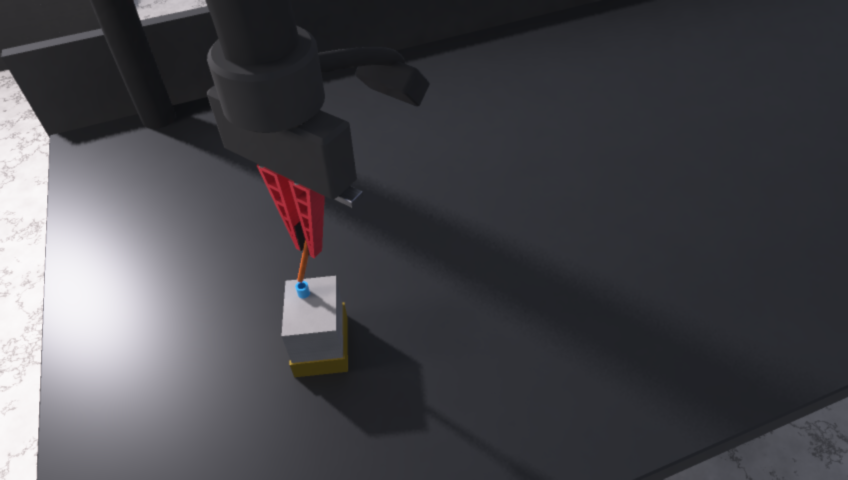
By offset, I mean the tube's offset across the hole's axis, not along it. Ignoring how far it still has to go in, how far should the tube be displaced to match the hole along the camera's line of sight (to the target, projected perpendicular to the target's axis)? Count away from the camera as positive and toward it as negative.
-3 mm
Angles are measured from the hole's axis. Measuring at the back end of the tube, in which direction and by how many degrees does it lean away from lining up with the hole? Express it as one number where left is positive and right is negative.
-12°
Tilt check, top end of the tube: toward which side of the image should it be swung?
Left
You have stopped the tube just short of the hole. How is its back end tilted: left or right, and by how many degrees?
Right, 12°
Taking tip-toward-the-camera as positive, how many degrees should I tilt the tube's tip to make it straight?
17 degrees
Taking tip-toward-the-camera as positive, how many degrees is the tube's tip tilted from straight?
-17 degrees
